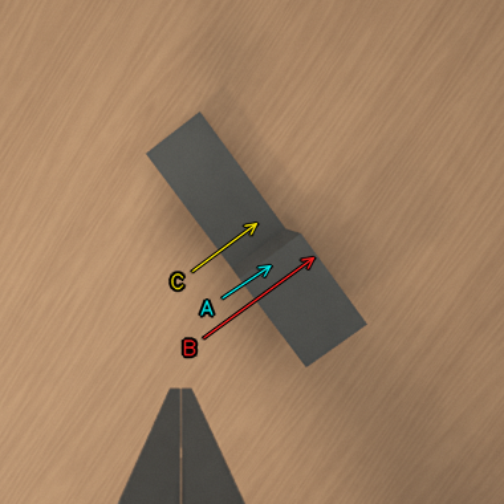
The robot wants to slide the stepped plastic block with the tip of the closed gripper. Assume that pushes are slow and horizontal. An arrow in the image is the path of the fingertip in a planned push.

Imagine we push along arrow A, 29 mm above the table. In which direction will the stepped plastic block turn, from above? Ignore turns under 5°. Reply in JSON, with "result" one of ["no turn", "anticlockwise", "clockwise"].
{"result": "no turn"}
